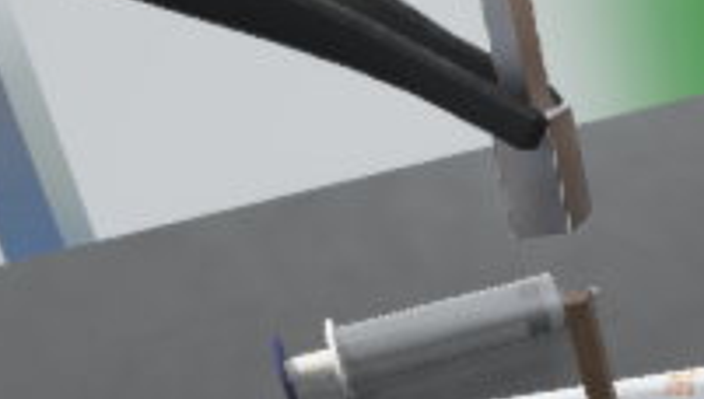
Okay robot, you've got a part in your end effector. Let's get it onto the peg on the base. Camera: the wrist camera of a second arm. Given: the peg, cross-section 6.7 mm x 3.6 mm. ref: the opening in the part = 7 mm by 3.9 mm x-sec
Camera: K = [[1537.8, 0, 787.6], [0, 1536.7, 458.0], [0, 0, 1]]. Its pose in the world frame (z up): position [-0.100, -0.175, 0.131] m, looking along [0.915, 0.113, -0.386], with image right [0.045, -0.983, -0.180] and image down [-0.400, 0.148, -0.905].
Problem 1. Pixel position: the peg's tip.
(577, 296)

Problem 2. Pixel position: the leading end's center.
(554, 226)

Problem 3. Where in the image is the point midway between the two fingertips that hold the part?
(551, 124)

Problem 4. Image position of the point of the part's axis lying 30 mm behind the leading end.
(509, 16)

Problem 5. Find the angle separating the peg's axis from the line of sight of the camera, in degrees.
74.8°

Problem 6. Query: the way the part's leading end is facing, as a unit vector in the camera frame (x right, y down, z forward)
[0.15, 0.92, 0.36]

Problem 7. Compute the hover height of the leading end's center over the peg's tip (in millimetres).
12 mm

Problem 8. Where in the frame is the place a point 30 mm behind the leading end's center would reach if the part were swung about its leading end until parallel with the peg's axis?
(502, 18)

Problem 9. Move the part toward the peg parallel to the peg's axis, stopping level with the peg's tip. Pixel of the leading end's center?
(574, 305)

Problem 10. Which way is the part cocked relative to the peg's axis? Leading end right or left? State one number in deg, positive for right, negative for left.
-1.9

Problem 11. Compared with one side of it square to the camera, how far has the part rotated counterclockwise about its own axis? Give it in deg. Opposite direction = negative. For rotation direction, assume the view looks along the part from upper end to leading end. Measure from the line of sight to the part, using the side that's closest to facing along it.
-19.0

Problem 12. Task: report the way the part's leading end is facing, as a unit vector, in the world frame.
[-0.04, 0.02, -1.00]

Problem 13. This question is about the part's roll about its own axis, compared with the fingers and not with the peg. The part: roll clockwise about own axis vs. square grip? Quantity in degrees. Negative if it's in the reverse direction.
9.5

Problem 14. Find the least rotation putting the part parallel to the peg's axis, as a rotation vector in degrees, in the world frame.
[-1, -2, 0]

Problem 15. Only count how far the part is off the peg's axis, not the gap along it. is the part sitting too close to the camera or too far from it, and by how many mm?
too close to the camera, 4 mm
